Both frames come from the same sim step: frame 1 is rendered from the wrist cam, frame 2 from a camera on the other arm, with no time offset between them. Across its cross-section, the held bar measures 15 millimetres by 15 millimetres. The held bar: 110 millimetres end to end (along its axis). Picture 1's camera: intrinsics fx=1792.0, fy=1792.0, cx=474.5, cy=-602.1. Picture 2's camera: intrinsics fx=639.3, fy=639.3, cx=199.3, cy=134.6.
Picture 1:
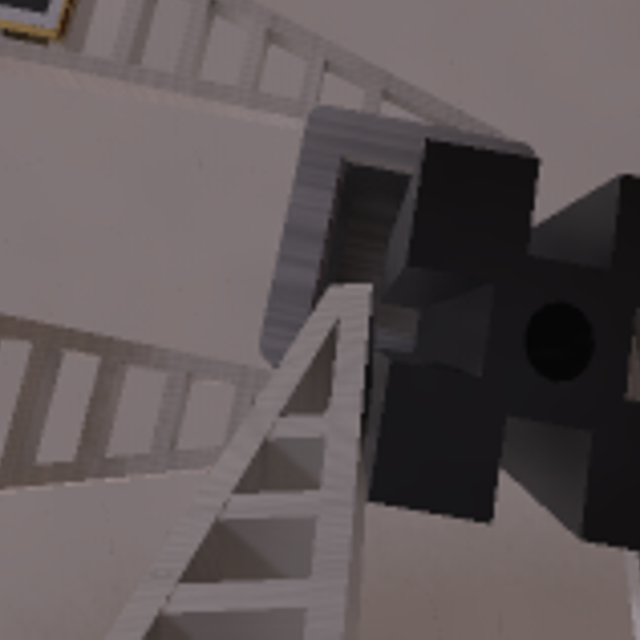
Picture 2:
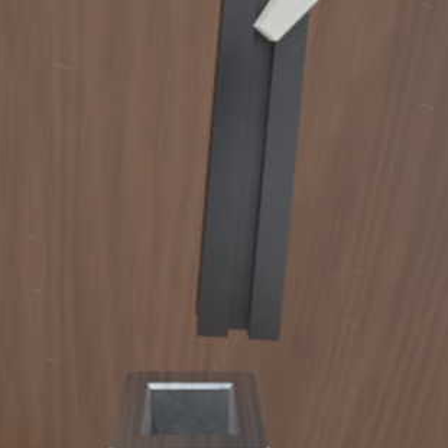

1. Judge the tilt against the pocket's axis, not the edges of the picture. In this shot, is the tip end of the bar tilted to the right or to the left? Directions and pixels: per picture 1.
It's tilted to the left.
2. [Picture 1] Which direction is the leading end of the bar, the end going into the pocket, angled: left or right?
left
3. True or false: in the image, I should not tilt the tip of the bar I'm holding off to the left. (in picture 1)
True
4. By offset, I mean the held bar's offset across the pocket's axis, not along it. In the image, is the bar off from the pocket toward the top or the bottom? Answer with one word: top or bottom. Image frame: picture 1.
bottom
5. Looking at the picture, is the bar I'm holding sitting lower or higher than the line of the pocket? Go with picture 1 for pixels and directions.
lower
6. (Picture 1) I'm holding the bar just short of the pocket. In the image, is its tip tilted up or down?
Up
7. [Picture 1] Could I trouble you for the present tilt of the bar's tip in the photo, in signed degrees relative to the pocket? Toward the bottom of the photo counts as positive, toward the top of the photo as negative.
-5°
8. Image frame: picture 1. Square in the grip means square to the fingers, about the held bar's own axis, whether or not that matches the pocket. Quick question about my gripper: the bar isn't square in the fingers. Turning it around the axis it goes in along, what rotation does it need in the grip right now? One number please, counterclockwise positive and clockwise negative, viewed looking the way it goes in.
11°
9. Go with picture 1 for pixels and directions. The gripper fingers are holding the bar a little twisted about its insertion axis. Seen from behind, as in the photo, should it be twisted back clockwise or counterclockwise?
Counterclockwise
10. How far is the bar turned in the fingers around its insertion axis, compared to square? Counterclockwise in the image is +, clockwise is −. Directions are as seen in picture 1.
-11°
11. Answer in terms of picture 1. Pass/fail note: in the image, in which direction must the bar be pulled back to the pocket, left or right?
Left
